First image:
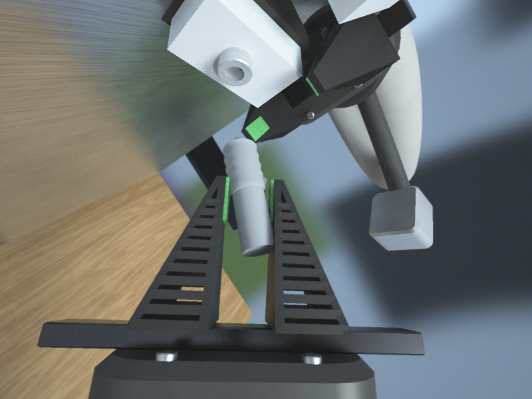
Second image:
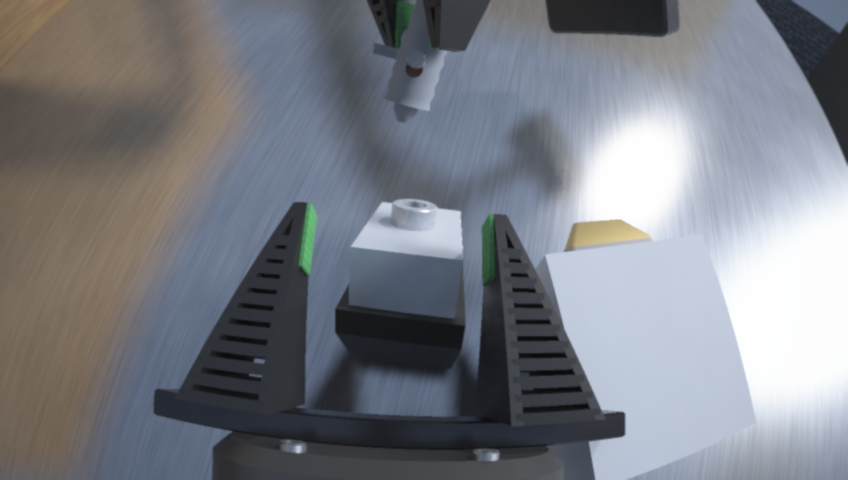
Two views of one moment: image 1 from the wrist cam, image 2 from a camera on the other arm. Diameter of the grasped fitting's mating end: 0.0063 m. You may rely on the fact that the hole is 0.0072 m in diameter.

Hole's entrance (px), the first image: (235, 74)
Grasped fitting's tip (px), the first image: (237, 139)
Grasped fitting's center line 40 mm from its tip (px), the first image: (256, 237)
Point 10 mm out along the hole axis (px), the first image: (234, 94)
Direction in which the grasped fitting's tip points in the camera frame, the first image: [-0.20, -0.88, 0.44]
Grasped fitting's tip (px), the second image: (401, 121)
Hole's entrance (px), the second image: (414, 204)
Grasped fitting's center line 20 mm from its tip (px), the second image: (422, 50)
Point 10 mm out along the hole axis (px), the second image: (418, 171)
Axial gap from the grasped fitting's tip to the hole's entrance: 24.2 mm
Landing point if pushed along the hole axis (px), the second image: (394, 207)
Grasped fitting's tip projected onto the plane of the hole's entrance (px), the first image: (238, 89)
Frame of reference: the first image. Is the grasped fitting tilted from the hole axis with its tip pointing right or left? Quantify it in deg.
Left, 9 degrees
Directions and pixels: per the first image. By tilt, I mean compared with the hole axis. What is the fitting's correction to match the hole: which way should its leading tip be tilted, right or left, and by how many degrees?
Right, 9 degrees
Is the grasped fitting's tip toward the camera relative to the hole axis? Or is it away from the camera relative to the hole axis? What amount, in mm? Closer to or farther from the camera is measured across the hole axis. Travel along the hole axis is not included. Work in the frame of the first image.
Away, 8.0 mm
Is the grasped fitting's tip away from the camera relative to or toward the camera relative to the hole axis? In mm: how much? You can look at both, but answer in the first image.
Away, 8.0 mm
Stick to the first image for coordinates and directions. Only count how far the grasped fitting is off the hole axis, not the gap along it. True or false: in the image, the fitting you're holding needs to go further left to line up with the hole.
True
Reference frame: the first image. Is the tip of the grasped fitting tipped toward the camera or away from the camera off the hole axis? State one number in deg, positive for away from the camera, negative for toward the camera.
7
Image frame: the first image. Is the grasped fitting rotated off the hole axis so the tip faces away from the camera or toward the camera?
Away
